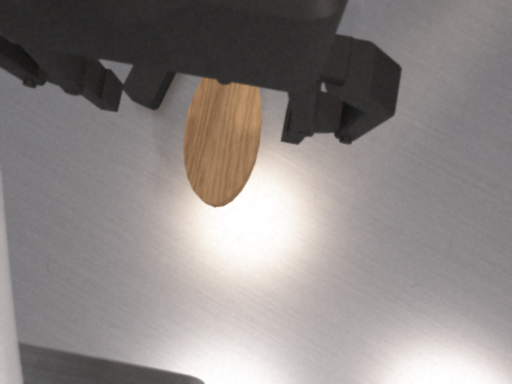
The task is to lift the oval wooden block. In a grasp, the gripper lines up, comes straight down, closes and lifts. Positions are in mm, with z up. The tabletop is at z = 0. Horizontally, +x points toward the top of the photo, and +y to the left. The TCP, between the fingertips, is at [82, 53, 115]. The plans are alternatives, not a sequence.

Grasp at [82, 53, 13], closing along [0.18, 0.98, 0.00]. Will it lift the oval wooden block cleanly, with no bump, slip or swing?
Yes

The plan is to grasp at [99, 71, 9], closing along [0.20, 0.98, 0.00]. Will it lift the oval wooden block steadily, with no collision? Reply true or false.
false

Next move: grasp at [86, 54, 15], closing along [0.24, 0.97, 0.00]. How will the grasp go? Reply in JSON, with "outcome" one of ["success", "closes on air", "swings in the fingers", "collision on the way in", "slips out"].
{"outcome": "success"}

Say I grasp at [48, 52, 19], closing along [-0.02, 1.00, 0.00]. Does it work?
No

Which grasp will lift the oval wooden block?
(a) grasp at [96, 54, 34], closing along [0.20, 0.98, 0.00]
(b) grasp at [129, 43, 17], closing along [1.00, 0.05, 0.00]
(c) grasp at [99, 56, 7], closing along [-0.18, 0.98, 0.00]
(c)

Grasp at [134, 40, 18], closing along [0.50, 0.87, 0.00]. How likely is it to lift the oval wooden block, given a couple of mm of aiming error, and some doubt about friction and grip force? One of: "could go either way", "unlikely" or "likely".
could go either way
